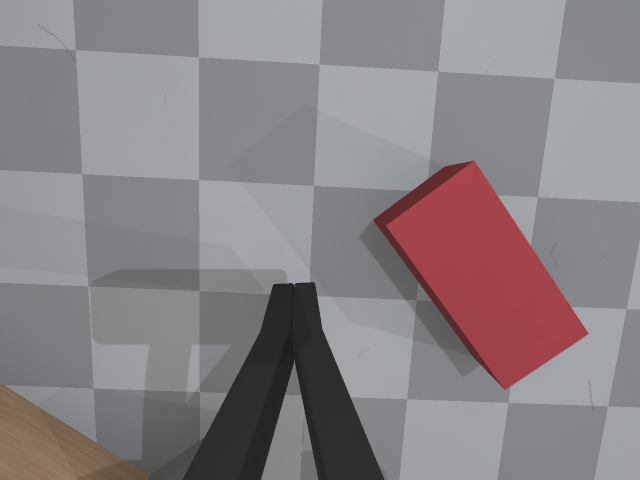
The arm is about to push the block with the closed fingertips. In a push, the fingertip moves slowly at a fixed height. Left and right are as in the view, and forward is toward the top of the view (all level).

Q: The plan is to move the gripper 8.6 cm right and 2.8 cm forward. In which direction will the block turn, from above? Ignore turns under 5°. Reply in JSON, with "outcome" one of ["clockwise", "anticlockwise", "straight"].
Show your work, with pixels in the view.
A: The push goes from (295, 299) to (500, 234).
In the view, it goes mostly right.
The center of mass is at (473, 272).
The push's line passes above the center of mass.
Pushing right, above the center of mass, turns it clockwise.
Answer: {"outcome": "clockwise"}
